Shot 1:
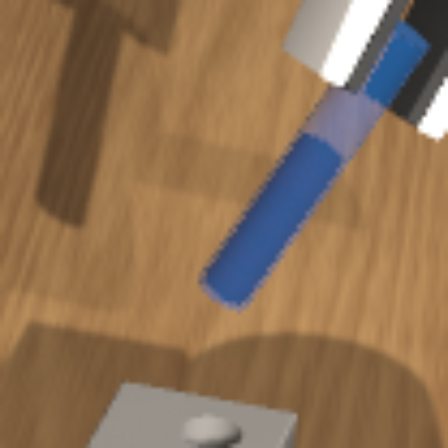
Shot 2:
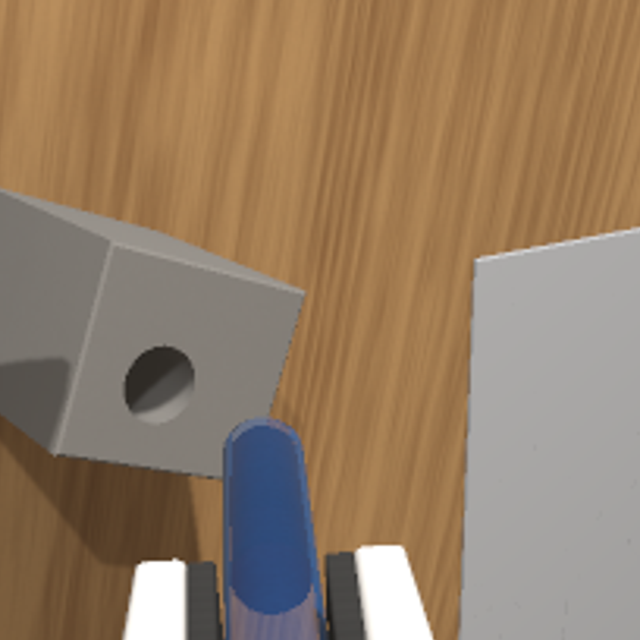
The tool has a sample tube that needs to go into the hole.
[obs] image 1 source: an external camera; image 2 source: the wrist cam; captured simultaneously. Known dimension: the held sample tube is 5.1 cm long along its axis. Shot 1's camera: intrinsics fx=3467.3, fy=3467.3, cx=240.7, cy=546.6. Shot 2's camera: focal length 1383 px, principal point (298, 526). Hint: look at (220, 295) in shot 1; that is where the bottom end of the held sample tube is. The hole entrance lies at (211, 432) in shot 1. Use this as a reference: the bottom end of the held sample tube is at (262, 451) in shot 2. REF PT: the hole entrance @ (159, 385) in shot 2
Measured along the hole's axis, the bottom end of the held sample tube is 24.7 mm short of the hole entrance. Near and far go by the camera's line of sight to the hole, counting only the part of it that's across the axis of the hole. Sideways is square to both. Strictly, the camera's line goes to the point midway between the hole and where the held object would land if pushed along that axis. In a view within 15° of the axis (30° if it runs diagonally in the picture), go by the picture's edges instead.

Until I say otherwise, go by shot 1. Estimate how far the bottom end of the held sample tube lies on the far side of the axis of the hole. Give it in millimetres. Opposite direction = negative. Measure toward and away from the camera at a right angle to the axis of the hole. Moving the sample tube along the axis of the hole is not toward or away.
1

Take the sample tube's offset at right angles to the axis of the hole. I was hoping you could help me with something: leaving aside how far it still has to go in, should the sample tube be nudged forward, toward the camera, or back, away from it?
forward

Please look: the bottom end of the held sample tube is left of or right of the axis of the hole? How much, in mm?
0 mm

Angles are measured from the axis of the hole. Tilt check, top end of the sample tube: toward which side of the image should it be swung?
Left

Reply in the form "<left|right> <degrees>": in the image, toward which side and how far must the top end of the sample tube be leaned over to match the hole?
left 29

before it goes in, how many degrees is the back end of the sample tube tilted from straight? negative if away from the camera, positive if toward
-8°

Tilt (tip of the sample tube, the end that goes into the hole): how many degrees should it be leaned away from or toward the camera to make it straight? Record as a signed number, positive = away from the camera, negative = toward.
8°
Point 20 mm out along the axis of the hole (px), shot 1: (219, 323)
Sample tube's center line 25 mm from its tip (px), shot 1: (308, 167)
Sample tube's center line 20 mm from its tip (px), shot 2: (268, 535)
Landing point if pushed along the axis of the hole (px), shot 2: (160, 390)
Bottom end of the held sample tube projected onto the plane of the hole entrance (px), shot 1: (210, 430)

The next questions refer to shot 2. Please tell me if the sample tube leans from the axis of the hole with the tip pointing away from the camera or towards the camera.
Away

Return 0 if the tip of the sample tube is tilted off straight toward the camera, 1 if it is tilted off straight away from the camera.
1
